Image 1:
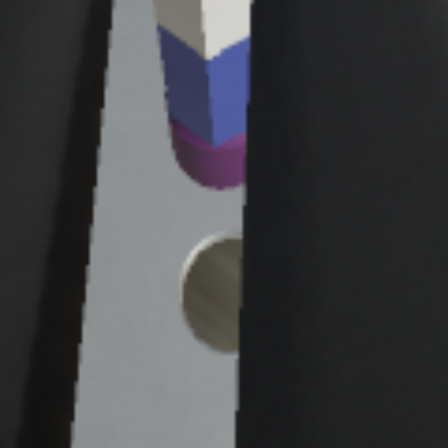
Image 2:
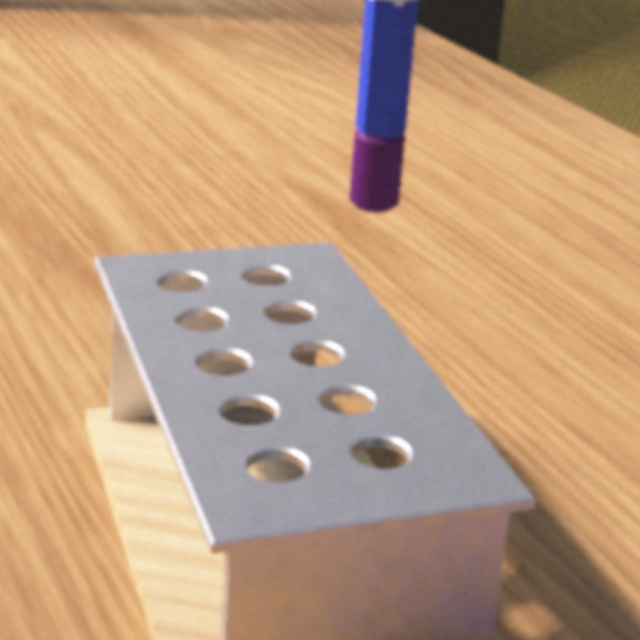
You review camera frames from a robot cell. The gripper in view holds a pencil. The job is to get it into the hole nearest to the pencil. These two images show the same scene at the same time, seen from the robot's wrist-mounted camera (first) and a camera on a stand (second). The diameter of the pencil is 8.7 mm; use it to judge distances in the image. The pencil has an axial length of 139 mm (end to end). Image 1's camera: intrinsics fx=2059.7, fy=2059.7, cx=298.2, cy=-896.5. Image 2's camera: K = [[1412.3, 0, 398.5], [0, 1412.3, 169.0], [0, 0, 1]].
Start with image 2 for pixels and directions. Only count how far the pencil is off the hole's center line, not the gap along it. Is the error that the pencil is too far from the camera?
No

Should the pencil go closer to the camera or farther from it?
Farther

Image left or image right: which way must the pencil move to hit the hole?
Image left

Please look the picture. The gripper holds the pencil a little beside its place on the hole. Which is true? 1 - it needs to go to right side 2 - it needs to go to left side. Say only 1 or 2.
2
